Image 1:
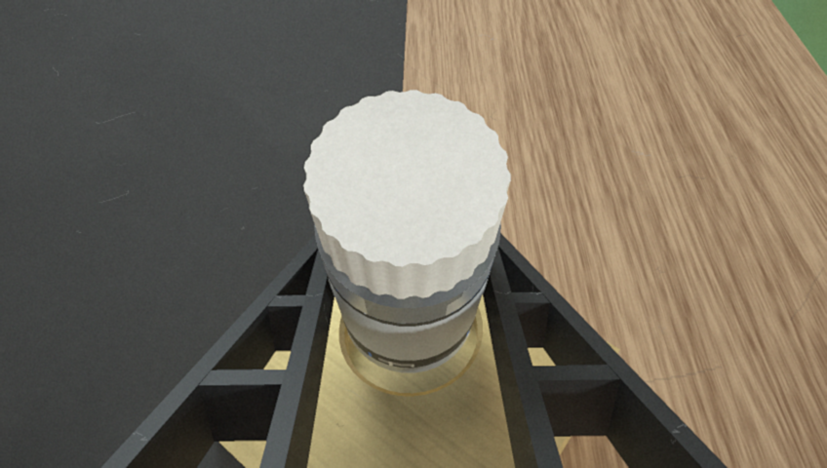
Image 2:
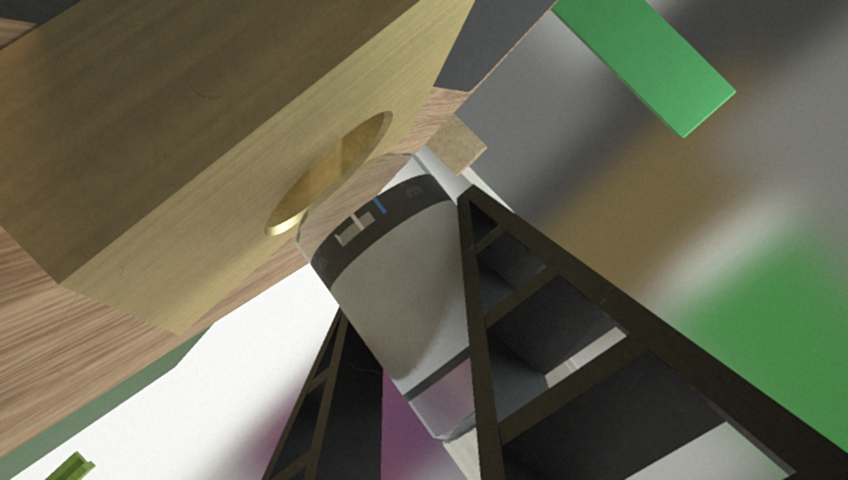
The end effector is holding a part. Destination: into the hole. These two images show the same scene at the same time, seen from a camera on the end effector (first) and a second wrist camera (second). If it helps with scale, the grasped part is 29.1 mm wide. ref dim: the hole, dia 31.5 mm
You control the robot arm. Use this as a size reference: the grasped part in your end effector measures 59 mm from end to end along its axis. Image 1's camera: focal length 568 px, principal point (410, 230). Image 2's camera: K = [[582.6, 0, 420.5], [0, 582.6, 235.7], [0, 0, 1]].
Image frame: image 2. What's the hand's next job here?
Swing the part's tail end 7° right and 10° farther from the camera, pivoting on its leading end. Move the part 1 mm closer to the camera. Then slide it straight in.
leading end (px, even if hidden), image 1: (408, 310)
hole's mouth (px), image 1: (410, 326)
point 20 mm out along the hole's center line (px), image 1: (404, 280)
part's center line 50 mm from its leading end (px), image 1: (407, 203)
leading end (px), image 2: (353, 195)
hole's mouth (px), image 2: (330, 174)
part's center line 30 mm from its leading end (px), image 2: (446, 319)
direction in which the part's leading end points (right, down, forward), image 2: [-0.60, -0.78, 0.18]
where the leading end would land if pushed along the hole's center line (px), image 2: (332, 174)
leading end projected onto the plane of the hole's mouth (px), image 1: (410, 322)

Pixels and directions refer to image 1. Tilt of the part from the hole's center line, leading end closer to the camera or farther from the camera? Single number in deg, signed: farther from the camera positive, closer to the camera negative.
12

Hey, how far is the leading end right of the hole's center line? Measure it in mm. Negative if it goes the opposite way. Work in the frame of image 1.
0
